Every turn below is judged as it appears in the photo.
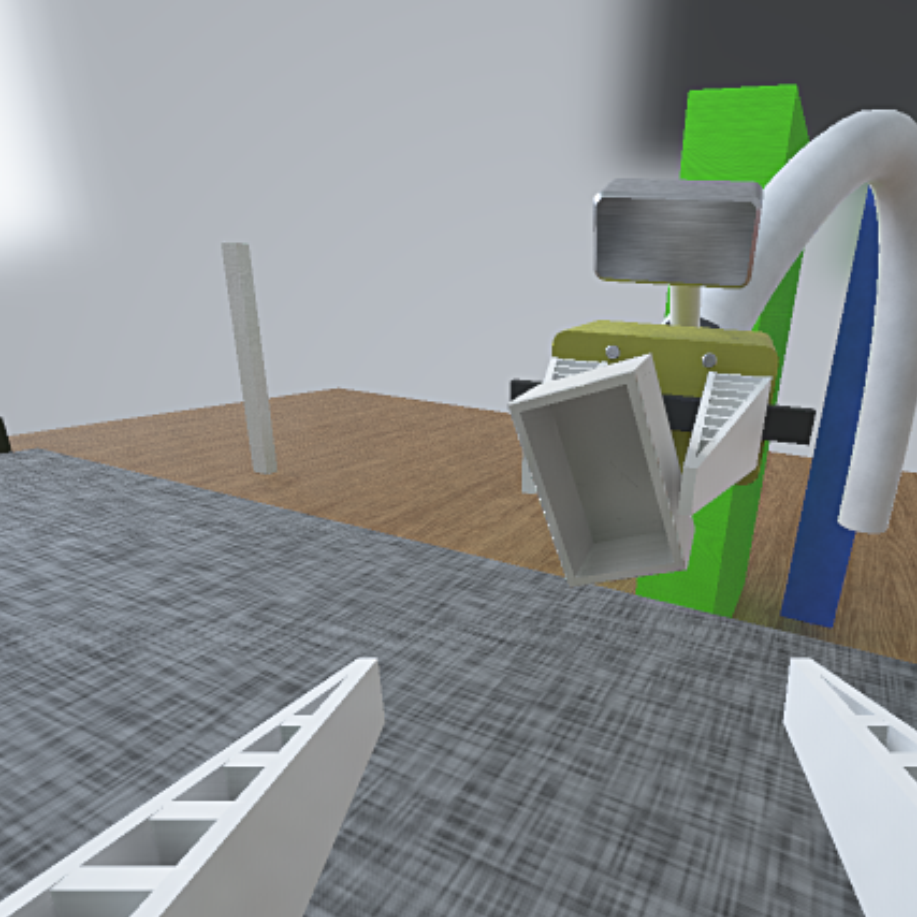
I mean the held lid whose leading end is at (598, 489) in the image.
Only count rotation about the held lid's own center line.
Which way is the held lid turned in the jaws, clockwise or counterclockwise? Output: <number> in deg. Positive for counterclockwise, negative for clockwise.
+20
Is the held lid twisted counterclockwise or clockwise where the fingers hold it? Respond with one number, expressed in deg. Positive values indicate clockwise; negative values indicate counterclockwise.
-20
